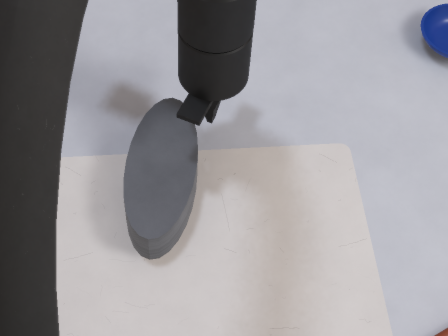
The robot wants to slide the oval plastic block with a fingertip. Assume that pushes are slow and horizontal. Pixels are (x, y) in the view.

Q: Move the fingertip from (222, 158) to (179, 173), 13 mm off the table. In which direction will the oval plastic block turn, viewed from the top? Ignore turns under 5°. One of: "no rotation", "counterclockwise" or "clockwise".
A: no rotation
